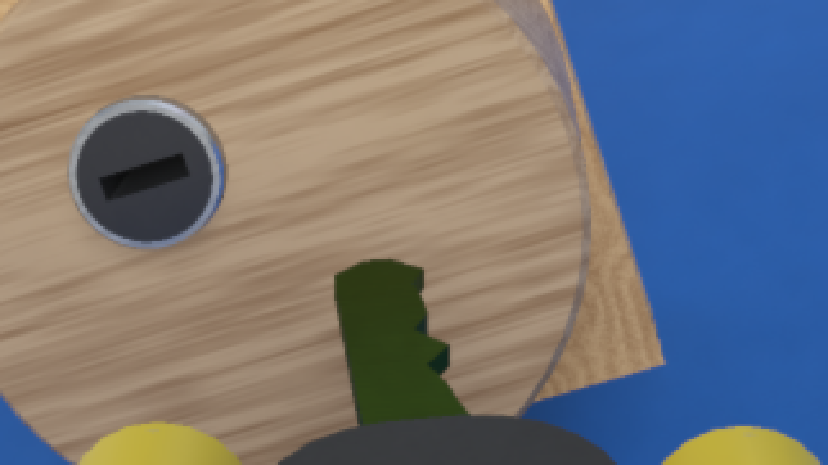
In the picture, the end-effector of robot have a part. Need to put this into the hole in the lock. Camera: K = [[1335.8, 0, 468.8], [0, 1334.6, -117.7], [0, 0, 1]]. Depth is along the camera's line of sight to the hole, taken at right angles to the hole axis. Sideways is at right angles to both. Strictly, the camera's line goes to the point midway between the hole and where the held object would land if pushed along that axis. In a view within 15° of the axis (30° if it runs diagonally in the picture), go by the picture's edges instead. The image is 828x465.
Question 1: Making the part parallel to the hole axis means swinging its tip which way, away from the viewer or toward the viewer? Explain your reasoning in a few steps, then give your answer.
Tip at x=376, y=269
30 mm back along its center line: x=419, y=422
If it were straight, that would be at x=342, y=440
The difference has a component of 42.1 px toward the viewer
At about 12.12 px/mm, that's 42.1 / 12.12 = 3.5 mm
Its tail end leans asin(3.5 / 30) = 7° that way, so its tip points away from the viewer
=> toward

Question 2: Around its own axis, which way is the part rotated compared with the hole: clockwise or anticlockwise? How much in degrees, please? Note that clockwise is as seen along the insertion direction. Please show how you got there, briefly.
Across its tip, its midline runs from x=363, y=270 to x=390, y=268
Matched to the hole, that would run from x=364, y=274 to x=389, y=264
So it's rolled about 18° clockwise
=> clockwise, 18°

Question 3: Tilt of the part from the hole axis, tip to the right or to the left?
left

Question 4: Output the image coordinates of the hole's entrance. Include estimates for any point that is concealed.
x=144, y=176

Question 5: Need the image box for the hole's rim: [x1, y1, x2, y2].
[98, 152, 190, 201]

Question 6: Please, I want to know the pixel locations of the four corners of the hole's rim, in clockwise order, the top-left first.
x=98, y=178, x=182, y=152, x=190, y=175, x=107, y=201

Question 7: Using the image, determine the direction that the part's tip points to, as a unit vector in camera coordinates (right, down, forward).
[-0.18, -0.11, 0.98]

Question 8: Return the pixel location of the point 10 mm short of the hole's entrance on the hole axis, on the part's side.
x=118, y=213

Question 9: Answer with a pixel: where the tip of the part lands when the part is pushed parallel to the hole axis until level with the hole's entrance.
x=387, y=217
